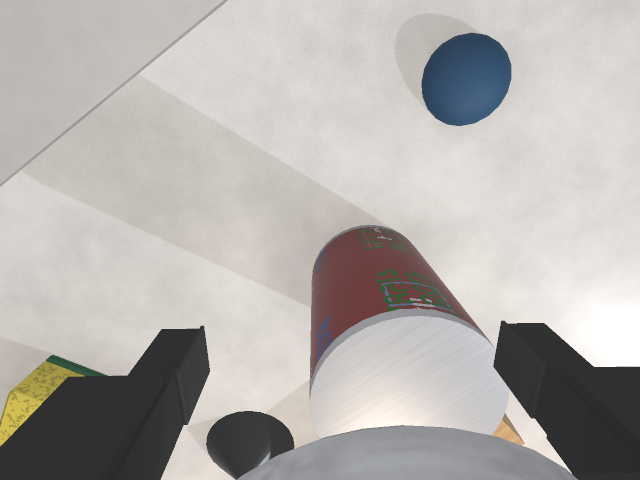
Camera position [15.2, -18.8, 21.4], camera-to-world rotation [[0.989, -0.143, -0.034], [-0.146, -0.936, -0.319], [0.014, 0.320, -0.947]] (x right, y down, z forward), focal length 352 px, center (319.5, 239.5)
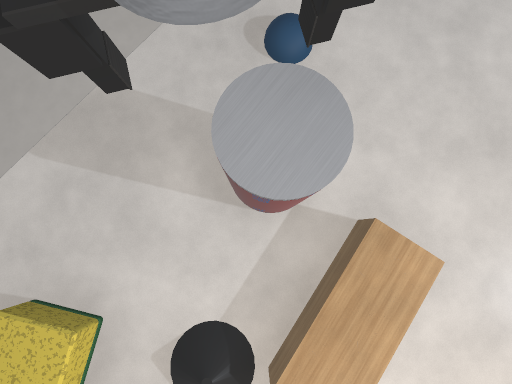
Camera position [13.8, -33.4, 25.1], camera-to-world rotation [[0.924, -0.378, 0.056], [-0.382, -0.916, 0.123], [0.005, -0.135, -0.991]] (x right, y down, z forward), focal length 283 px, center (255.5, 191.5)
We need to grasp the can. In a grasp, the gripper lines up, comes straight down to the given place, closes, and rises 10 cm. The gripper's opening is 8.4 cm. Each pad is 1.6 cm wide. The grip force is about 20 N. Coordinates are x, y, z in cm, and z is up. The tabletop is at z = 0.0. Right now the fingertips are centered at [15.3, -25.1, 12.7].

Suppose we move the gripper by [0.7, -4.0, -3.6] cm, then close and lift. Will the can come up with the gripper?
No
